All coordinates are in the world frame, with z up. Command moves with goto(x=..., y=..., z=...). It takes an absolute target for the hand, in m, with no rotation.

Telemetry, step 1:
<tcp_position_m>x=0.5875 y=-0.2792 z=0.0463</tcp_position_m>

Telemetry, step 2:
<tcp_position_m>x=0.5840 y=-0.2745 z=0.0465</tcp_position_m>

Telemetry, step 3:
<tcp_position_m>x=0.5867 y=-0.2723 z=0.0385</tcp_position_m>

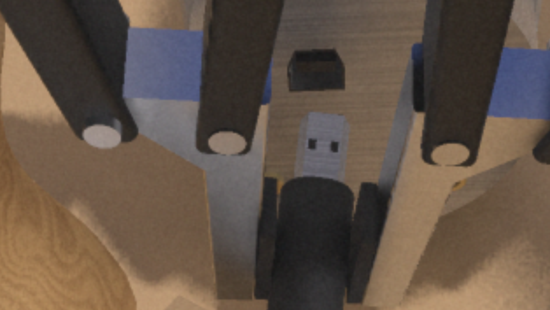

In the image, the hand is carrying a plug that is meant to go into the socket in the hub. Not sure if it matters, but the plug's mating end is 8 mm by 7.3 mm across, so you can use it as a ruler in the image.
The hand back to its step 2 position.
goto(x=0.5840, y=-0.2745, z=0.0465)
